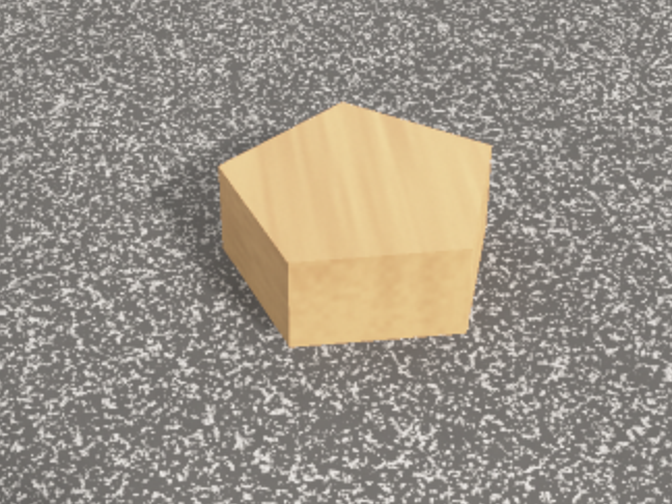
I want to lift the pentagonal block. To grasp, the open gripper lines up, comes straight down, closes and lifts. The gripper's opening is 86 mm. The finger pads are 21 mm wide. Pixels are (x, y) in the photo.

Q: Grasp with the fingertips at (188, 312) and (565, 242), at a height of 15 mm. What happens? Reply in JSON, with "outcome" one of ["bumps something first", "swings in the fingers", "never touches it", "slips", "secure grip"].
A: {"outcome": "secure grip"}
